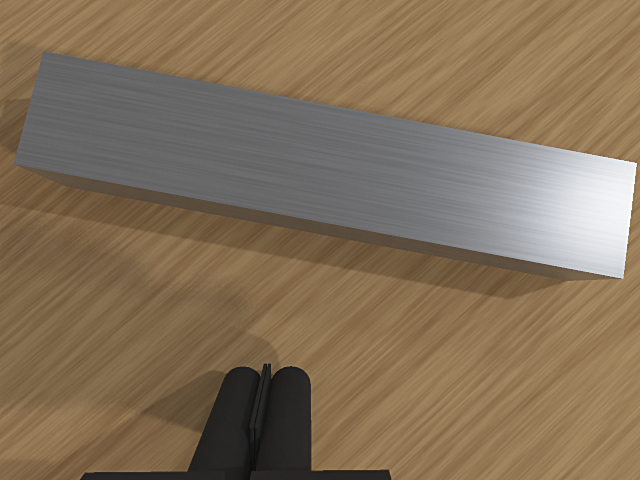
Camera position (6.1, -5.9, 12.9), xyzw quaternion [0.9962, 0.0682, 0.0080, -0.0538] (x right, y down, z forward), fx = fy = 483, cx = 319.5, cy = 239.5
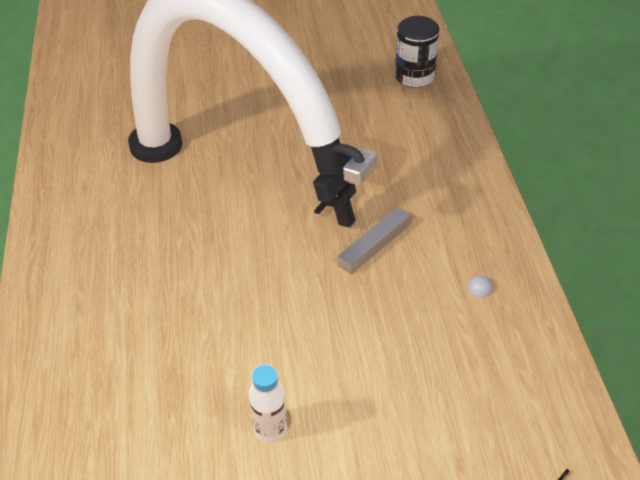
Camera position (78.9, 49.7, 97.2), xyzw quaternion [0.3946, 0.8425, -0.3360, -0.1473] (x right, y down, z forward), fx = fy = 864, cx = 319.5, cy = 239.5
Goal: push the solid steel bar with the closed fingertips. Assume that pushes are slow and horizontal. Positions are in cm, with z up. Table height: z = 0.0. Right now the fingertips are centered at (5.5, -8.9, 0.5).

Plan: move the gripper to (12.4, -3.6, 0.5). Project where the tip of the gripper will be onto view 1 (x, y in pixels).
(559, 235)

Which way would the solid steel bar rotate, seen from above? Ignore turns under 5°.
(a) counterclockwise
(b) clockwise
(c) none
a
